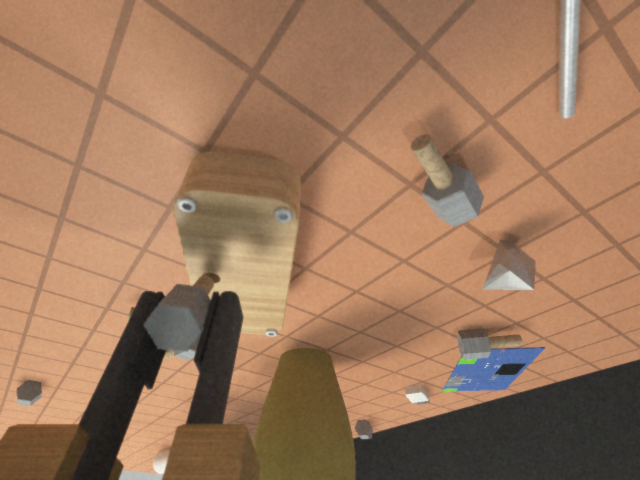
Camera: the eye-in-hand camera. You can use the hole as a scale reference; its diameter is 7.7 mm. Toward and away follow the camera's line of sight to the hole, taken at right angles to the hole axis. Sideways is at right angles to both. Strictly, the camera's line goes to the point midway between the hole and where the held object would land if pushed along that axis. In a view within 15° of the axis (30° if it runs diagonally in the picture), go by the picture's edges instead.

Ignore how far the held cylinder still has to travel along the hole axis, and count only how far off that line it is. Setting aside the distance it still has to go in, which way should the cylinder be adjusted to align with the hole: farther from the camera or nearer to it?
Farther

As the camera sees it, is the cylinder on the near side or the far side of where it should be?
the near side

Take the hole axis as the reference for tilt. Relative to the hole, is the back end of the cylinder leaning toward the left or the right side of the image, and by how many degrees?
Toward the left side, 9 degrees

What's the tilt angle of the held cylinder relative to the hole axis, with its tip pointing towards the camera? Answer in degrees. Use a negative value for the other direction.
-32

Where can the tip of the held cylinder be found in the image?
(205, 283)

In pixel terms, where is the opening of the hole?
(211, 278)

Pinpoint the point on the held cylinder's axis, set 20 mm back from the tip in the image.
(189, 305)

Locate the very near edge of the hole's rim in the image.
(212, 273)

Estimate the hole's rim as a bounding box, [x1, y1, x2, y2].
[201, 272, 220, 283]

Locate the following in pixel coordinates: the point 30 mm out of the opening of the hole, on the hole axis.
(193, 348)

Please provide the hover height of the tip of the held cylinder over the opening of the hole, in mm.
3.8

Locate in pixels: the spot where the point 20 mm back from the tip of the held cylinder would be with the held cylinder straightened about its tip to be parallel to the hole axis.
(193, 329)

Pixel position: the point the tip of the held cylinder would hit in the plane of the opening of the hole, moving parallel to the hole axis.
(207, 275)
